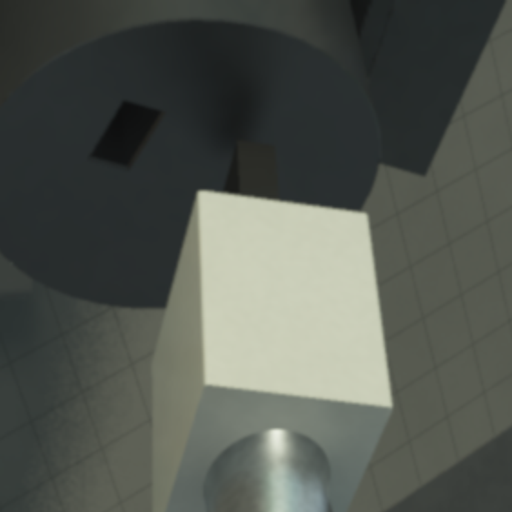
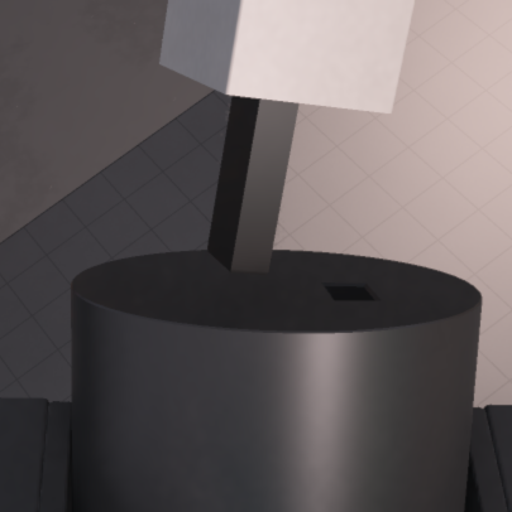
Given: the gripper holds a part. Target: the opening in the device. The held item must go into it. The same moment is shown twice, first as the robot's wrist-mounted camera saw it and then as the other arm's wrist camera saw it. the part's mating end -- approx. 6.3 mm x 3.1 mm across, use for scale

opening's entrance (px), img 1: [126, 136]
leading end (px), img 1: [246, 171]
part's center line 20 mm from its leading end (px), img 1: [258, 351]
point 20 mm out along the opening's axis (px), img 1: [149, 333]
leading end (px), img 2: [236, 263]
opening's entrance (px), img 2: [350, 291]
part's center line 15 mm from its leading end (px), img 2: [269, 73]
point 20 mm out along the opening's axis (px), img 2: [364, 40]
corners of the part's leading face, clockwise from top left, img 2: [206, 251], [241, 253], [267, 275], [230, 273]
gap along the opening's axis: 3 mm
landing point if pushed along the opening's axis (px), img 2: [235, 295]
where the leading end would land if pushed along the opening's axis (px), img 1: [242, 147]
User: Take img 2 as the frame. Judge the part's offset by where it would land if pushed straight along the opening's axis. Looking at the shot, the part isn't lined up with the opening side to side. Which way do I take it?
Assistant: Right
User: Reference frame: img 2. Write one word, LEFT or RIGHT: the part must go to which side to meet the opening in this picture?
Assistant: RIGHT
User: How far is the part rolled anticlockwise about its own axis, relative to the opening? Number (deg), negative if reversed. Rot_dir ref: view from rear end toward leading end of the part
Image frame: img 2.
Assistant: 15
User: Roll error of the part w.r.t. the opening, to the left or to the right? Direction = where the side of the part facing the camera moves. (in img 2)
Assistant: right
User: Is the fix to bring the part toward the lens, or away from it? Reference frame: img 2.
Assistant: Away from the lens, 3 mm.
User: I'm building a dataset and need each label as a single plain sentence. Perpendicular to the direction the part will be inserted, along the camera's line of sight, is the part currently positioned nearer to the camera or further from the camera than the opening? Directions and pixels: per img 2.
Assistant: It is positioned nearer to the camera.
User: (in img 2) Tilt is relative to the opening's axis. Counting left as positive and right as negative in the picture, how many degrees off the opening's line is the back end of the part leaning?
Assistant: -8°
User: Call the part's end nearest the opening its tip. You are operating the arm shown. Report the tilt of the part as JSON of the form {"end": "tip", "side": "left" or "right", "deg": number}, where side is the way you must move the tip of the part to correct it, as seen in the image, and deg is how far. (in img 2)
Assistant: {"end": "tip", "side": "right", "deg": 8}
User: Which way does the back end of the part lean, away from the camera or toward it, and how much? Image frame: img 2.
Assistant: Toward the camera, 3 degrees.
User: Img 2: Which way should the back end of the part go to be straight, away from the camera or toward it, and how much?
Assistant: Away from the camera, 3 degrees.
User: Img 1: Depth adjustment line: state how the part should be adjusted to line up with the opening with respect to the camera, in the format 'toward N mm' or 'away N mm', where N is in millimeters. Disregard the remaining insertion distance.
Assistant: toward 3 mm
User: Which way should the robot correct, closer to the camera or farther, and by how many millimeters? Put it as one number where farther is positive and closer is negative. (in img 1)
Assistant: -3 mm
